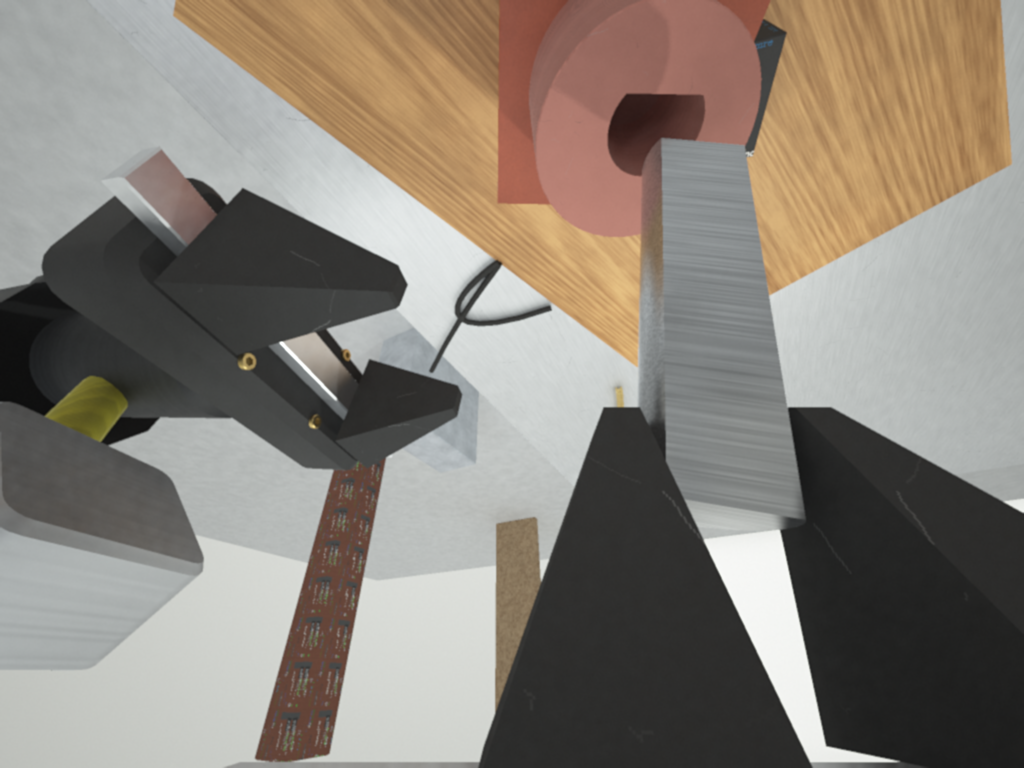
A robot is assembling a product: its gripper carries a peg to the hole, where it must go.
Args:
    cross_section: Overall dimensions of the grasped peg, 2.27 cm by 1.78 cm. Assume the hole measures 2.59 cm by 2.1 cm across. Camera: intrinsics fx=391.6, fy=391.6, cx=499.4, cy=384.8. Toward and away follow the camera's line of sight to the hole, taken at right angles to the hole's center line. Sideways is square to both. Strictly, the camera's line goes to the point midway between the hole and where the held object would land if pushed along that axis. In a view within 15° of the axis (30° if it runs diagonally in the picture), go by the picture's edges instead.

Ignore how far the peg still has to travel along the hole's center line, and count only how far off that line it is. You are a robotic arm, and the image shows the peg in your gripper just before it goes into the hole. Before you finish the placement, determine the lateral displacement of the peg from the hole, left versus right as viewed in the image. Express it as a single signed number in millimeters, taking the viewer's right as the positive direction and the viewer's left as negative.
+2.2 mm

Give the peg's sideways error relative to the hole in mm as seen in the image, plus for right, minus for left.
+2.2 mm

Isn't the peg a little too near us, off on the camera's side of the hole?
No

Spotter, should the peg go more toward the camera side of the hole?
Yes

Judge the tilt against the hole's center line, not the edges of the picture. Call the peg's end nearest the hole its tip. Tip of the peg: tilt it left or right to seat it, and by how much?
Left by 14°

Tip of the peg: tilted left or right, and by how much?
Right by 14°
